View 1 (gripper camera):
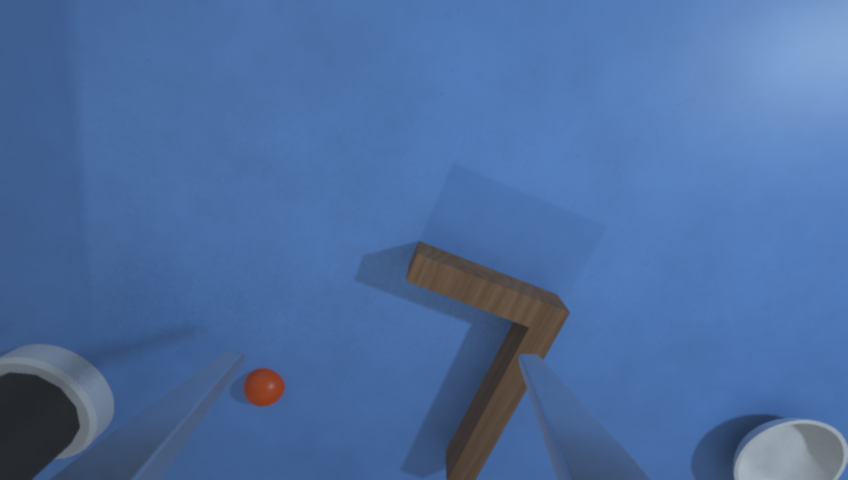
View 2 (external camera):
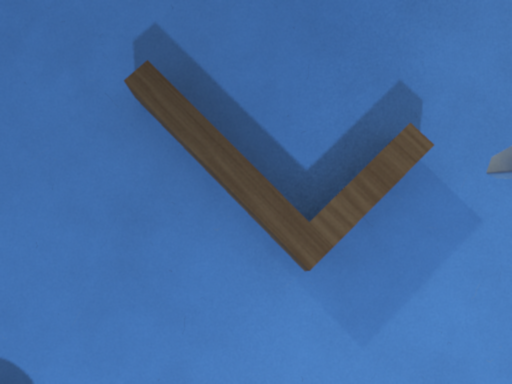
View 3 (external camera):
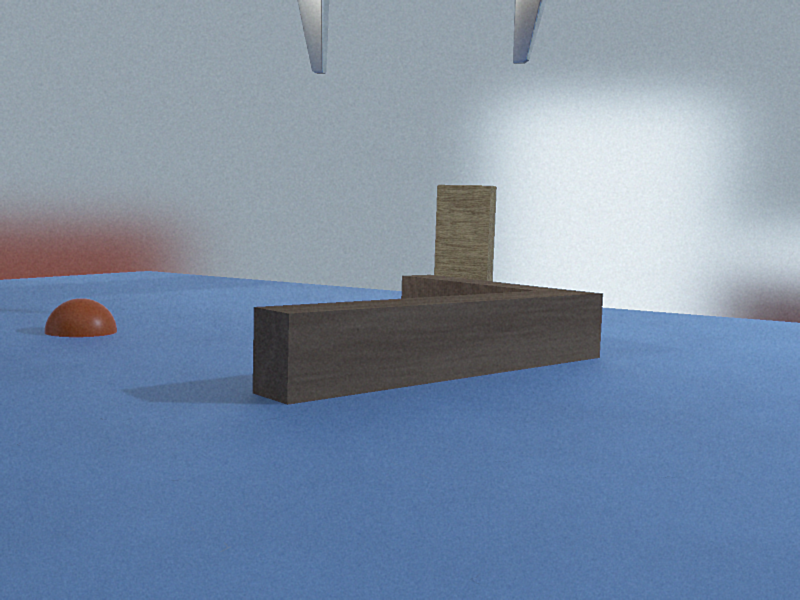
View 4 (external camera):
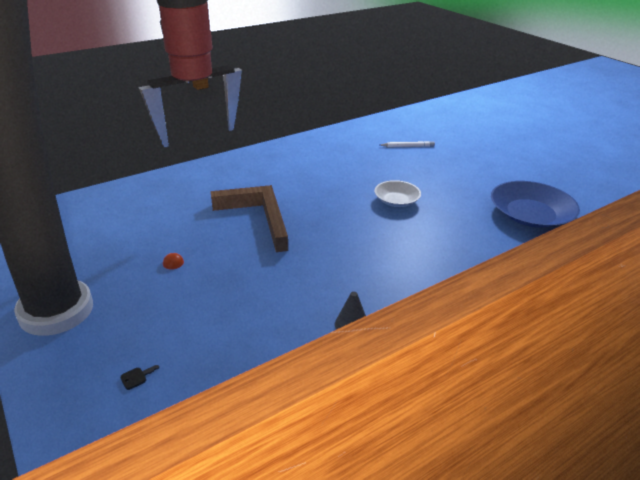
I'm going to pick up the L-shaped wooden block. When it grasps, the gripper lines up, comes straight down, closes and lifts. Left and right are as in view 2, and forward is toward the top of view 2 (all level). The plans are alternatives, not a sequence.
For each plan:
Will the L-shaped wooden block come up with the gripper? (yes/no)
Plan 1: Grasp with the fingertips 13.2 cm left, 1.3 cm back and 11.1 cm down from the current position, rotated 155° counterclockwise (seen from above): yes
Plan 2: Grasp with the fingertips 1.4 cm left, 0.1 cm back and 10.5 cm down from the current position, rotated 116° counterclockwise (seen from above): no
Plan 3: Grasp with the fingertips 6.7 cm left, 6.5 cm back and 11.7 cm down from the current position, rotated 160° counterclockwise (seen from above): no
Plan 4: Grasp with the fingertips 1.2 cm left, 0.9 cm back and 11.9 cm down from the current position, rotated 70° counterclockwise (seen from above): yes
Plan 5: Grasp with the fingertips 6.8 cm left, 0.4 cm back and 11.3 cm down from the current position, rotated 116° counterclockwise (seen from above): no
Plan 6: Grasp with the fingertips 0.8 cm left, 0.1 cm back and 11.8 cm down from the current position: no
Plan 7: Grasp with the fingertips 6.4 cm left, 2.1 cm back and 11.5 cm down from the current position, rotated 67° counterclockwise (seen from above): yes
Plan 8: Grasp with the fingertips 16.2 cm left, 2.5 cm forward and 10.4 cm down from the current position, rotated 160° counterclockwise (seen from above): yes
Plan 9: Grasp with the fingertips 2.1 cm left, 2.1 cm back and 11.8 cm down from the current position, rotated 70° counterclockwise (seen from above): yes
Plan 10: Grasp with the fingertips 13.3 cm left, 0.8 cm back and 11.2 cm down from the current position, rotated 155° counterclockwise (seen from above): yes
